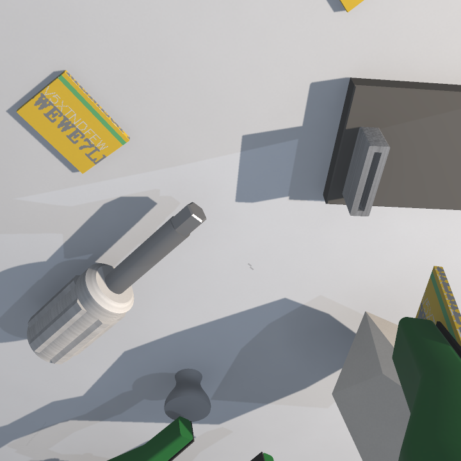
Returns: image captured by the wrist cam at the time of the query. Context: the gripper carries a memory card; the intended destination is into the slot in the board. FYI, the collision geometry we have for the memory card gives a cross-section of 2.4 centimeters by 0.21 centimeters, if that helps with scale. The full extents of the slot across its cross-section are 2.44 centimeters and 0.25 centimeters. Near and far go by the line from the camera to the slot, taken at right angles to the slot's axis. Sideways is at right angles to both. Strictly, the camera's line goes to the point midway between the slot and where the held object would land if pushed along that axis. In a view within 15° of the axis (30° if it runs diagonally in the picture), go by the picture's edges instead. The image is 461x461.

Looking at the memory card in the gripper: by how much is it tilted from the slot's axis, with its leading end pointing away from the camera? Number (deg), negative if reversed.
10
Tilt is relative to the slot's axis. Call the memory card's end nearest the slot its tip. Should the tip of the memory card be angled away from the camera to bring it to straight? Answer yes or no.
no
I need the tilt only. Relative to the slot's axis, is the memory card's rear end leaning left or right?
left
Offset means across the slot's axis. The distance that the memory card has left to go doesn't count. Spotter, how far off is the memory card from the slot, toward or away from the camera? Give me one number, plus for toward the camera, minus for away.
+1.2 mm
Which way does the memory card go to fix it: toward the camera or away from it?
Away from the camera, 1.2 mm.
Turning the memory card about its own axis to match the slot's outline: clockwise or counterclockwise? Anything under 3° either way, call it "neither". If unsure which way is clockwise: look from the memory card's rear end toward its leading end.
neither
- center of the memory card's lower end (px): (424, 302)
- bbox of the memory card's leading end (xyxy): [408, 265, 442, 336]
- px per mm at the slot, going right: 3.0
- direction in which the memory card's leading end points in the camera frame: [0.12, -0.53, 0.84]
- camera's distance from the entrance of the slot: 18.6 cm
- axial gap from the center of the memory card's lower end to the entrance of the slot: 58.7 mm
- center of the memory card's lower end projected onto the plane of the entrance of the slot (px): (368, 180)
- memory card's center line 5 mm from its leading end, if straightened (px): (431, 317)
